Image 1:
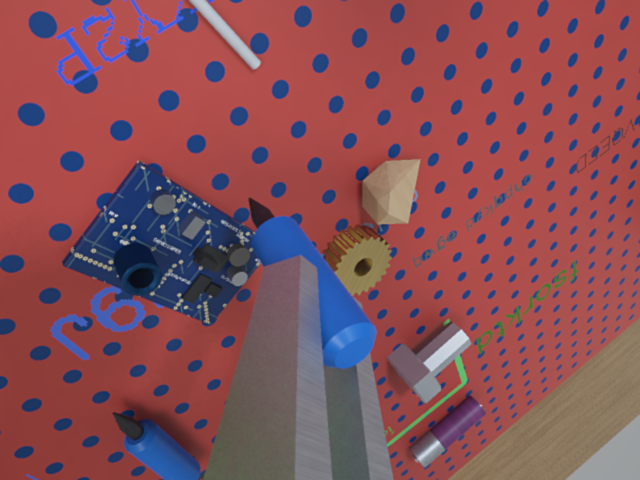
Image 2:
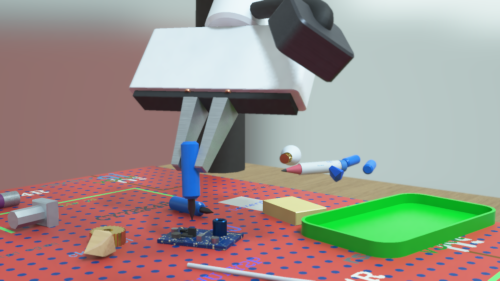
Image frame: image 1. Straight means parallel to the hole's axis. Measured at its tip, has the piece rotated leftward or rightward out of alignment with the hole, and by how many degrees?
Rightward, 4°
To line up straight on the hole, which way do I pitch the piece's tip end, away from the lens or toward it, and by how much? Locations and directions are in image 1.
Away from the lens, 7°
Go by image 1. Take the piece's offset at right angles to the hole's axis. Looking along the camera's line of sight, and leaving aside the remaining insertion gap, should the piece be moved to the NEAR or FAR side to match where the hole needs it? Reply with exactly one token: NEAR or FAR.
FAR
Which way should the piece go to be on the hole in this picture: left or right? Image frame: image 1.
left
